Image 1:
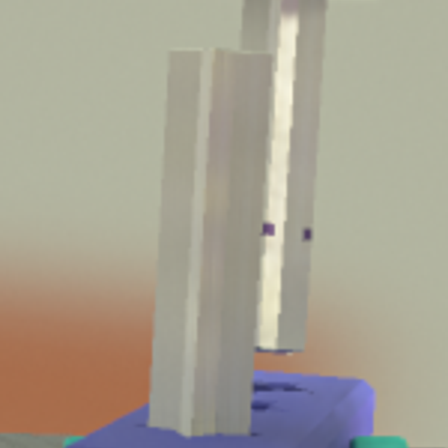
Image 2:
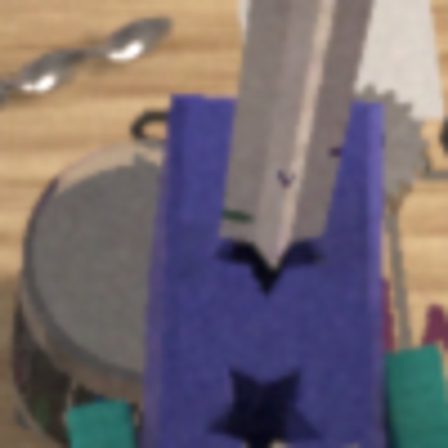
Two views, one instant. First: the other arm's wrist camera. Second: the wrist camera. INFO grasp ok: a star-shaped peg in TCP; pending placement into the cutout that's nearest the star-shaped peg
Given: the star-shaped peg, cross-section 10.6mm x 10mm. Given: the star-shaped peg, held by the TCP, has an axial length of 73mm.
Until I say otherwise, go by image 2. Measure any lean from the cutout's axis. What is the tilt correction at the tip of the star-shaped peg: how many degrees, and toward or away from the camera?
8° away from the camera

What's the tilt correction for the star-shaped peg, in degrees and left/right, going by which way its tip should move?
3° left

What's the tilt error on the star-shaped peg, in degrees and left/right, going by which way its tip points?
3° right
